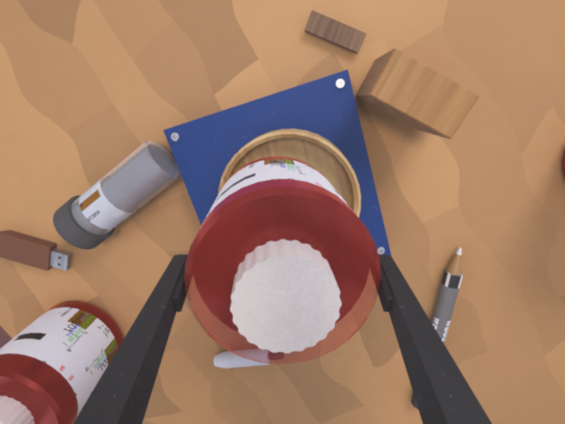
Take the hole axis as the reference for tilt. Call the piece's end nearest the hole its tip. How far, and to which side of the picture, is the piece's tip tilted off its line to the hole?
6° to the left
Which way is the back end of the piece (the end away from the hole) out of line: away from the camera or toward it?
Toward it
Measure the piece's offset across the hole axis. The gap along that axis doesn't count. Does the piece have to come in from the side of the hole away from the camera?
Yes
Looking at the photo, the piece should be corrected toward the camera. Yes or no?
Yes
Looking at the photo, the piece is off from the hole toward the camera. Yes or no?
No
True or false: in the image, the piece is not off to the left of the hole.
False
